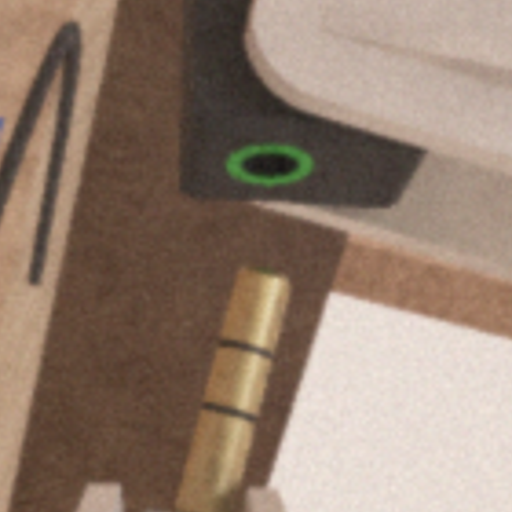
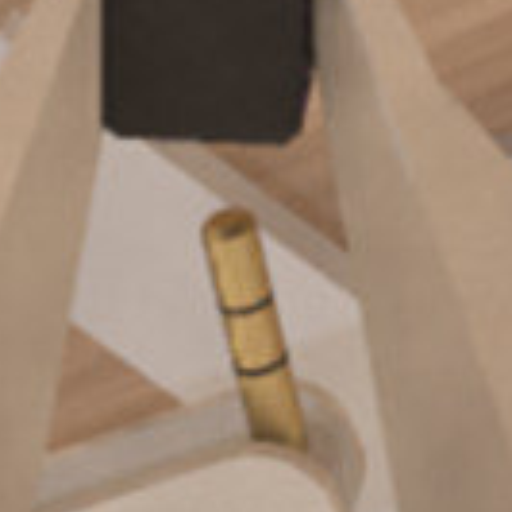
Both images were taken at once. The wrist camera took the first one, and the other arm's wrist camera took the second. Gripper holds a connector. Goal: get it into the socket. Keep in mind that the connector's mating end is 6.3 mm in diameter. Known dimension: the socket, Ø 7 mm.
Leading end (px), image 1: (266, 271)
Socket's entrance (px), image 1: (269, 164)
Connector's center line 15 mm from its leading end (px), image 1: (233, 396)
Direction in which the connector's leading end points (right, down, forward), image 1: [0.26, -0.96, 0.10]
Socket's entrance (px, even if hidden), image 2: (199, 104)
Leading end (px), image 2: (225, 217)
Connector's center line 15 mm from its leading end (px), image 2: (255, 339)
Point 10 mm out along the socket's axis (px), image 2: (197, 196)
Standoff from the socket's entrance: 12.1 mm
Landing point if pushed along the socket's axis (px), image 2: (228, 106)
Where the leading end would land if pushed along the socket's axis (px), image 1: (266, 176)
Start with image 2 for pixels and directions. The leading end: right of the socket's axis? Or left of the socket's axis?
Right
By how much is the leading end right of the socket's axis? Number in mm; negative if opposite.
+3.1
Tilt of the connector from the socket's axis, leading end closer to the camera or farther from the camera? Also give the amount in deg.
11° closer
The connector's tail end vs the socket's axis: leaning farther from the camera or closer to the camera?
Farther
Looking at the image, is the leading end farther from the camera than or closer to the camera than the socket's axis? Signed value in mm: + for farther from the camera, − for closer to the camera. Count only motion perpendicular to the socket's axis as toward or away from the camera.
-0.4
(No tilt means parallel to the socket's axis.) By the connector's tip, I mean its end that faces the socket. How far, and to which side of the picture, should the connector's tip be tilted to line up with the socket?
14° to the right
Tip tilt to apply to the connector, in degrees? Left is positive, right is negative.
-14°
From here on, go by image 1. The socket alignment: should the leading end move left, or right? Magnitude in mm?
0.4 mm right
